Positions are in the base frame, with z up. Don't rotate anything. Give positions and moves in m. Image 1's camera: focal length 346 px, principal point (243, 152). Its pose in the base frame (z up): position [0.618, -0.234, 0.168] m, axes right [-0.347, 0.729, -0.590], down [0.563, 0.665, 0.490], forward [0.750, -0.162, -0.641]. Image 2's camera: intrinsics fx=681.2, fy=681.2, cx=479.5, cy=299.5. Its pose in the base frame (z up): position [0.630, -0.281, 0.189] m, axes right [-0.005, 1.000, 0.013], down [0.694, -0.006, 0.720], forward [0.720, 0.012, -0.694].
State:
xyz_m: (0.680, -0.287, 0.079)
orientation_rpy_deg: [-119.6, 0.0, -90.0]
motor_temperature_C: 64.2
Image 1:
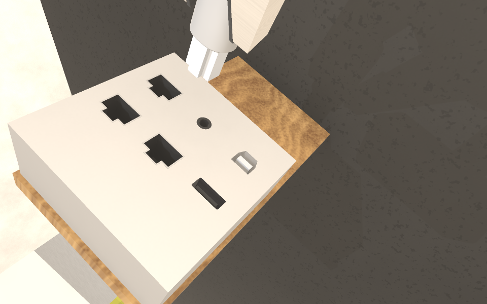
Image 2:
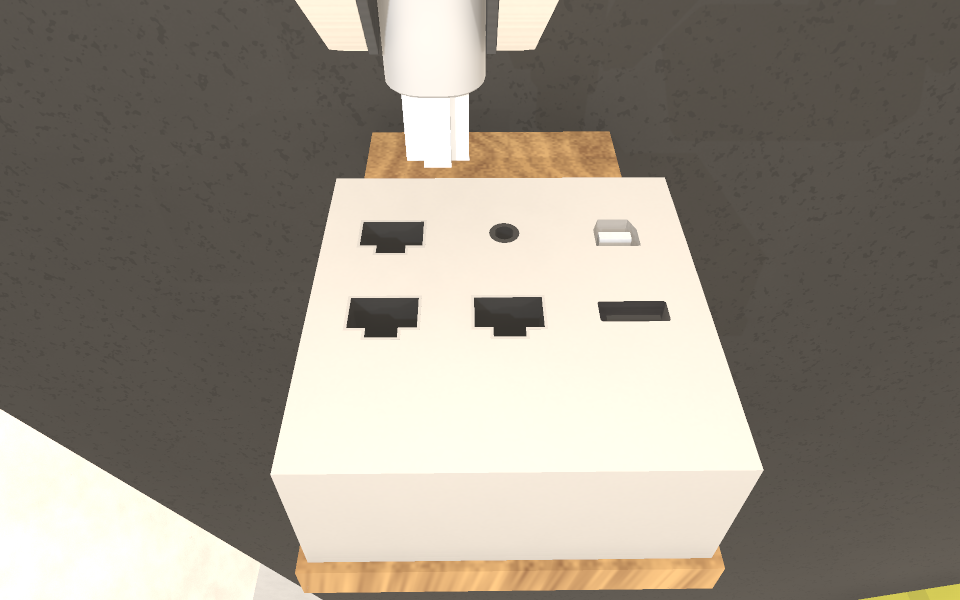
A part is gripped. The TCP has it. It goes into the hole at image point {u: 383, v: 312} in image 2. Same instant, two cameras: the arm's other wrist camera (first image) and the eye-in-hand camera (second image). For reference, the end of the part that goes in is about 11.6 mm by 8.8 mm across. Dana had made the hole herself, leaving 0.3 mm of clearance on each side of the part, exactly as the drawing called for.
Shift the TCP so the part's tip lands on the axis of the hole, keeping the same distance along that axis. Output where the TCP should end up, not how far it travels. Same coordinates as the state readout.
(0.680, -0.297, 0.107)
